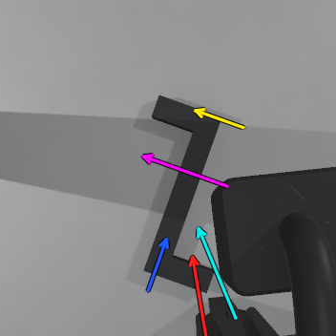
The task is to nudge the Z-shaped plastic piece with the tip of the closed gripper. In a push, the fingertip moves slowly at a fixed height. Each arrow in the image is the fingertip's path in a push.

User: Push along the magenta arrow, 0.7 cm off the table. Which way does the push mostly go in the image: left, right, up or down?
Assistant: left

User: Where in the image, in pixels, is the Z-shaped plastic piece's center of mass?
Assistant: (182, 193)

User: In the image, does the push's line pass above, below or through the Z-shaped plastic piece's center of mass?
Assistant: Above it

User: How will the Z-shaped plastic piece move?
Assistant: It slides, and turns counterclockwise by about 35° (seen from above).
